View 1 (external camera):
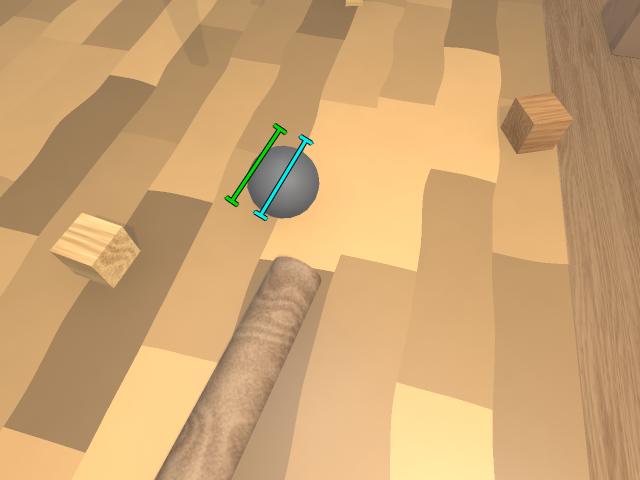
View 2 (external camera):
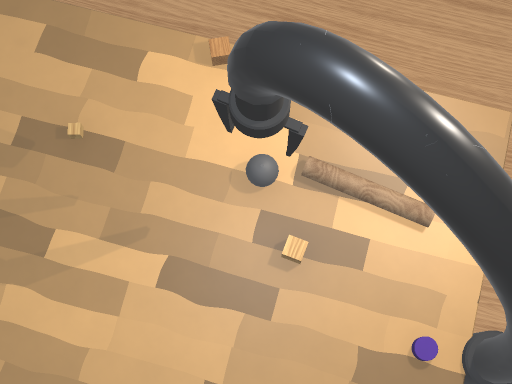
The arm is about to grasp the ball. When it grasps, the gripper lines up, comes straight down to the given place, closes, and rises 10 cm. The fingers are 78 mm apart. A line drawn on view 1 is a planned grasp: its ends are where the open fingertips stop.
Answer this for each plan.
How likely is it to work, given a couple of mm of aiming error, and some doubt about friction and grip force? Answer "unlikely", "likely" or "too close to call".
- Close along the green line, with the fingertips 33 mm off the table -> unlikely
